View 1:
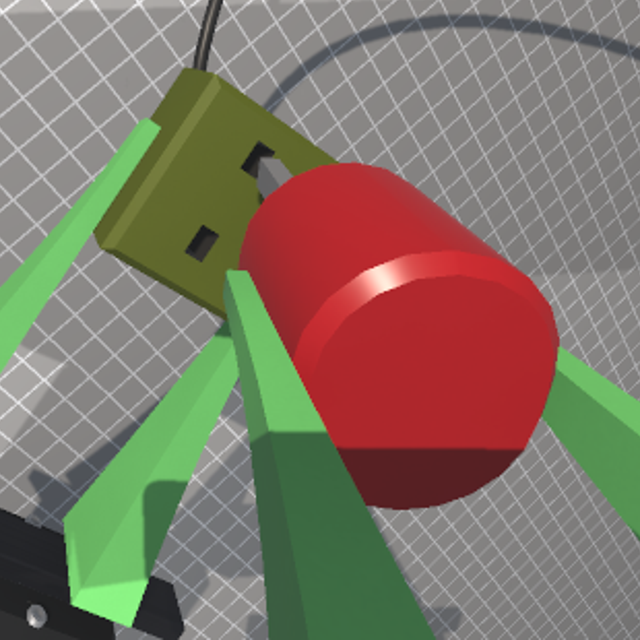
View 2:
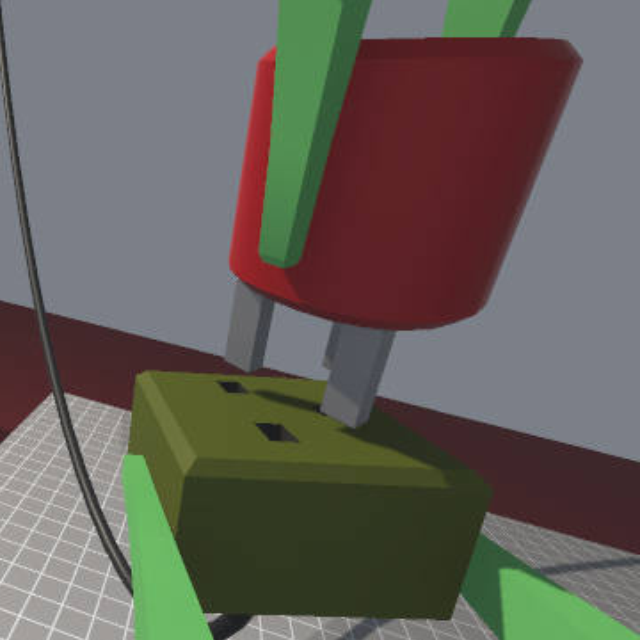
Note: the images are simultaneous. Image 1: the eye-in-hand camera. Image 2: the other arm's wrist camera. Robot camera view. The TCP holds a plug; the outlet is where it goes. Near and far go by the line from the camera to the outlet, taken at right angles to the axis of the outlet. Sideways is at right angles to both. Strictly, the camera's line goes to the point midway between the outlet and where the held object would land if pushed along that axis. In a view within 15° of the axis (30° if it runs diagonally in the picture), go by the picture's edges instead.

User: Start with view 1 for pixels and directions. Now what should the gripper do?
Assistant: Tilt the plug's tail end 11° up in the image and 4° farther from the camera, pivoting on its tip. Roll it 31° clockwise, as seen from its tail end. Move the plug 5.5 mm down in the image and 5.0 mm closer to the camera. Then push it straight in.
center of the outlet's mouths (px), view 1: [262, 223]
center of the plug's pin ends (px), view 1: [303, 221]
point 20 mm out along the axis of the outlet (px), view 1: [304, 254]
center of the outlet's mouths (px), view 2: [301, 409]
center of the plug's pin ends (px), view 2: [319, 376]
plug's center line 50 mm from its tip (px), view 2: [393, 91]
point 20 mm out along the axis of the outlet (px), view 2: [323, 305]
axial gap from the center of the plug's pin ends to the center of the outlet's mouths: 5.2 mm
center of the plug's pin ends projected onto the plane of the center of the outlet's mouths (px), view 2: [314, 400]
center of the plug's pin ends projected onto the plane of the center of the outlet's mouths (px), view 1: [292, 214]
